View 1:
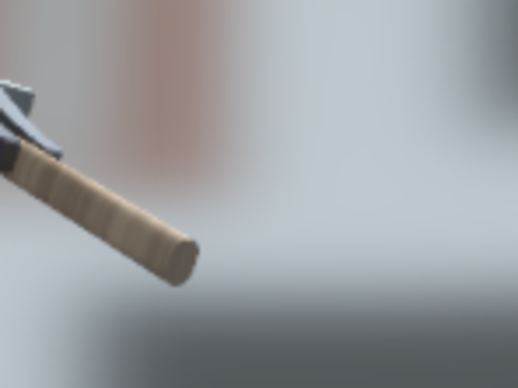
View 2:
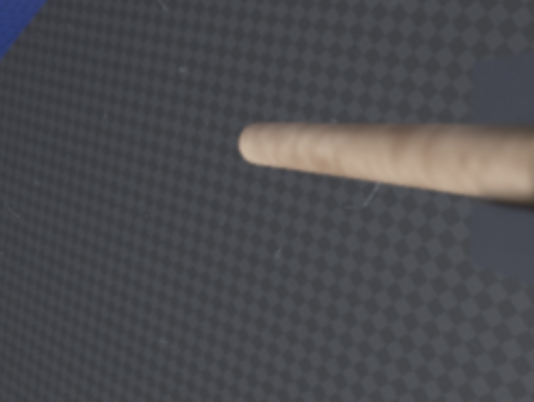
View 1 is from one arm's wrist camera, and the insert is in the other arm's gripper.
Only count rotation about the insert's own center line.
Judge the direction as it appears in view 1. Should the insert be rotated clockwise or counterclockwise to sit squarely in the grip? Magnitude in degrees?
Clockwise, 0.5 degrees
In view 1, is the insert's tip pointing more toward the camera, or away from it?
Toward
